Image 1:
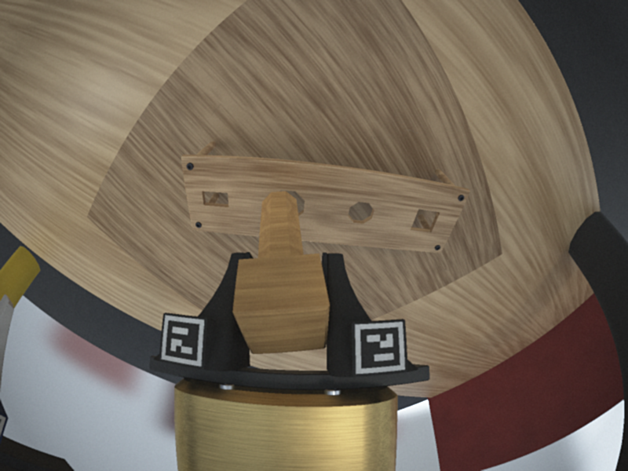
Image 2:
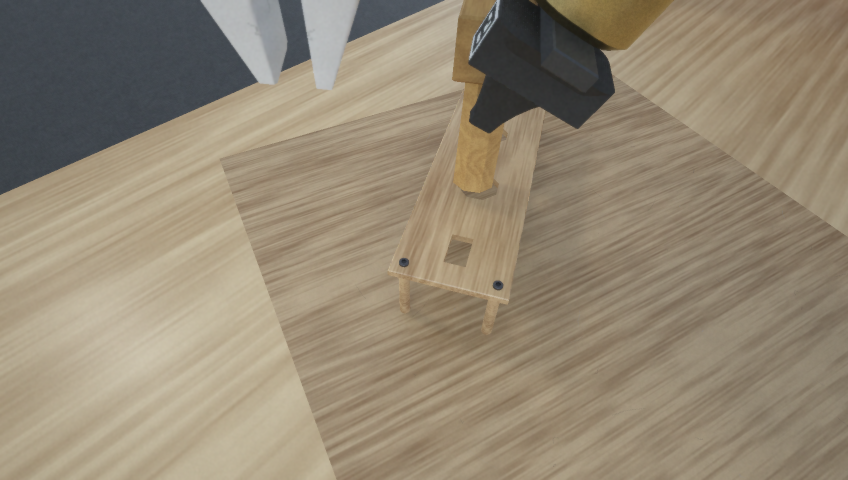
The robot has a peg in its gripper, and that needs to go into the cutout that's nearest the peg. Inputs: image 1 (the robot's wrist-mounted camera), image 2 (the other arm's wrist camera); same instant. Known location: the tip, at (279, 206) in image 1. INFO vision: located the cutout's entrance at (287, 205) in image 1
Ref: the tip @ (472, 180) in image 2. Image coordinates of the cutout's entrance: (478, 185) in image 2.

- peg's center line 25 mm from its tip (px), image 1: (280, 235)
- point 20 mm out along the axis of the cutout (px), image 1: (284, 226)
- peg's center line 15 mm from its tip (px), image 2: (477, 153)
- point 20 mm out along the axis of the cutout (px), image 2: (483, 153)
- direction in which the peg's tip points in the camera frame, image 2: [-0.05, 0.72, 0.69]
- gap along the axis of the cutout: 6 mm
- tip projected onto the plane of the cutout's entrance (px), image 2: (471, 189)
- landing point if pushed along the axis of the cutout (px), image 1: (280, 200)

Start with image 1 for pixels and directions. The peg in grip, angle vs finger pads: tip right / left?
left

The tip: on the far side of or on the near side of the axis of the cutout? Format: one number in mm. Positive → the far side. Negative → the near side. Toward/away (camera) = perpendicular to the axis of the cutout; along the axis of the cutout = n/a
-2

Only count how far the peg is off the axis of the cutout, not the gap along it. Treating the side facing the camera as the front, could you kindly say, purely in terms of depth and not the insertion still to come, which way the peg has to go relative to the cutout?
Toward the back

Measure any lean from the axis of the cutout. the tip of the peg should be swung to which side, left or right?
right

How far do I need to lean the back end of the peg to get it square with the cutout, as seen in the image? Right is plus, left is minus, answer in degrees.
-7.0°
